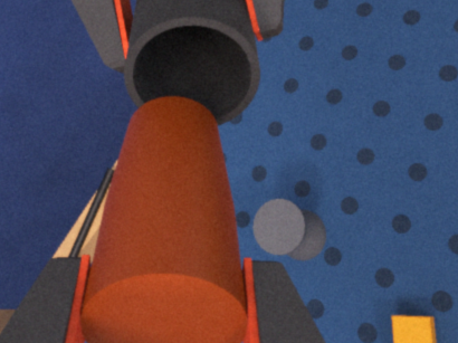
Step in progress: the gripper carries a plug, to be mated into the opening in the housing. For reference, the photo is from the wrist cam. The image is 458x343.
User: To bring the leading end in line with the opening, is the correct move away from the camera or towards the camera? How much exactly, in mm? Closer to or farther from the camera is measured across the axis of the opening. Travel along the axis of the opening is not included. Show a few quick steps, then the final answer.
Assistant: Leading end at (173, 132), opening at (192, 77)
Gap along the axis ≈ 1.7 mm
Pushed straight in, it lands at (173, 127)
Its miss has a component of 51.1 px away from the camera
Scale that way ≈ 3.86 px/mm
Offset = 51.1 / 3.86 = 13.2 mm
Answer: 13.2 mm towards
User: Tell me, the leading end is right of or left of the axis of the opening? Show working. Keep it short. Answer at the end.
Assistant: Leading end at (173, 132), opening at (192, 77)
Gap along the axis ≈ 1.7 mm
Pushed straight in, it lands at (173, 127)
Its miss has a component of 17.0 px left
Scale that way ≈ 4.82 px/mm
Offset = 17.0 / 4.82 = 3.5 mm
Answer: left
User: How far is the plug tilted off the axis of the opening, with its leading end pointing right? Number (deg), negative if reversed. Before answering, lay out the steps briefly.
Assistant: Leading end at (173, 132)
30 mm back along its center line: (168, 246)
If it were straight, that would be at (167, 246)
The difference has a component of 0.7 px right
At about 5.92 px/mm, that's 0.7 / 5.92 = 0.1 mm
Its tail end leans asin(0.1 / 30) = 0° that way
Answer: 0
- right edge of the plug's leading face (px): (218, 134)
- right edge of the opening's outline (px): (251, 79)
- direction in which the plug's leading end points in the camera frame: [-0.02, -0.55, 0.83]
